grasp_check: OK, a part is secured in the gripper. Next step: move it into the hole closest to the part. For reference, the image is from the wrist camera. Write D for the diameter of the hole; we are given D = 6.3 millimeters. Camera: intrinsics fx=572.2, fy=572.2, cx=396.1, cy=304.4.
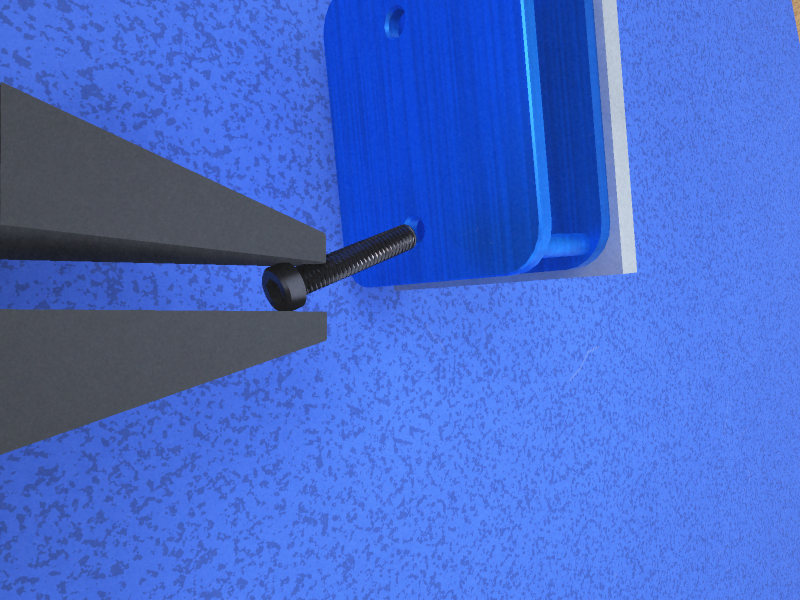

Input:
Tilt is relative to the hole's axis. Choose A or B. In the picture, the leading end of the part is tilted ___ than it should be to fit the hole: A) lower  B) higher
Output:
B
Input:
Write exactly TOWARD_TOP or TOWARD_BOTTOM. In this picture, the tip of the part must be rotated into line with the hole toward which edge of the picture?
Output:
TOWARD_BOTTOM
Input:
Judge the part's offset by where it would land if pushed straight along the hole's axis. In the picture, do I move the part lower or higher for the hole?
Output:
Move it higher in the picture.
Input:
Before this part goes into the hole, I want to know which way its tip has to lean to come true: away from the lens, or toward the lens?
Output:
Toward the lens
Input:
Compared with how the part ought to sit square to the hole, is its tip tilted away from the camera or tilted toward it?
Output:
Away from the camera
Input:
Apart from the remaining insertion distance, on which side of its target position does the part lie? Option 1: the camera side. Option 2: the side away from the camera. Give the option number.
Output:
1
